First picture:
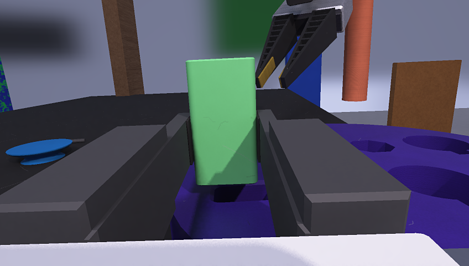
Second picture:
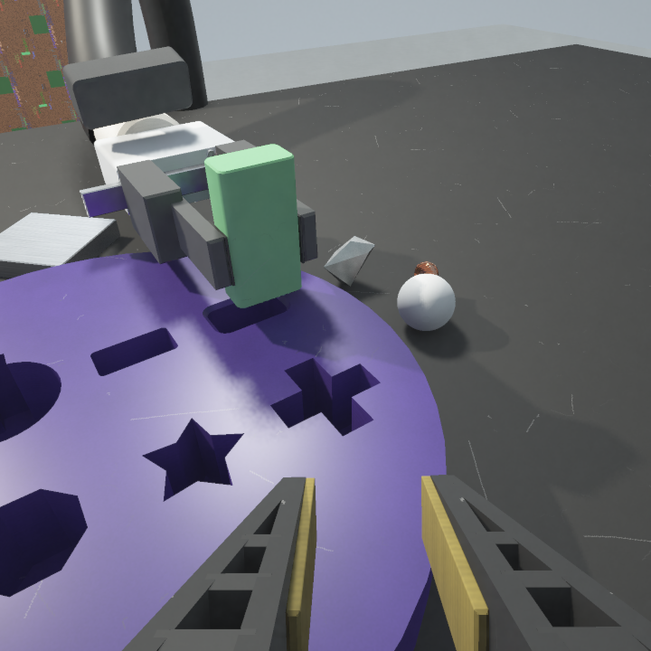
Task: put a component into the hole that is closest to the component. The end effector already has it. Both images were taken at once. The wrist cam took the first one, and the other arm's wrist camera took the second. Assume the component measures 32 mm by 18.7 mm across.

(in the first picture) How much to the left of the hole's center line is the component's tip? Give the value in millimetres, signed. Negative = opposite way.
9

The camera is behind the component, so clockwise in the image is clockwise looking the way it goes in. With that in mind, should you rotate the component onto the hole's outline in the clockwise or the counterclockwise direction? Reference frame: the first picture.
Rotate it in the counterclockwise direction.

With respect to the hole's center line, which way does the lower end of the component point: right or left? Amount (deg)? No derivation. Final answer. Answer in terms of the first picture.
0°

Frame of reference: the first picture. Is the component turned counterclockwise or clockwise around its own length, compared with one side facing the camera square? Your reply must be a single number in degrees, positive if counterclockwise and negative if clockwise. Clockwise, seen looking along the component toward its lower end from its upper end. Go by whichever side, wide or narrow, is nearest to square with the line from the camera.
-4
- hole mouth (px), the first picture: (244, 190)
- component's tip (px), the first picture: (227, 178)
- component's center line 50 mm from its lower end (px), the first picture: (222, 83)
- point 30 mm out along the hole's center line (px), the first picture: (242, 136)
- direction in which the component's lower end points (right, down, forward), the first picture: [0.04, 0.97, 0.24]
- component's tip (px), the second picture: (264, 289)
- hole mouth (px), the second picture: (246, 308)
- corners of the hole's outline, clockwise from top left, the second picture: (203, 310), (268, 287), (289, 307), (222, 333)
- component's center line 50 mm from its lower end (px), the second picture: (252, 185)
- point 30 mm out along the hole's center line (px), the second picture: (239, 251)
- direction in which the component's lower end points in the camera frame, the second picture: [0.03, 0.80, 0.60]
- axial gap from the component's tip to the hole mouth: 7 mm
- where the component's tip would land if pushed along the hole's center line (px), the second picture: (265, 302)
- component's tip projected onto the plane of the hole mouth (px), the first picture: (228, 190)
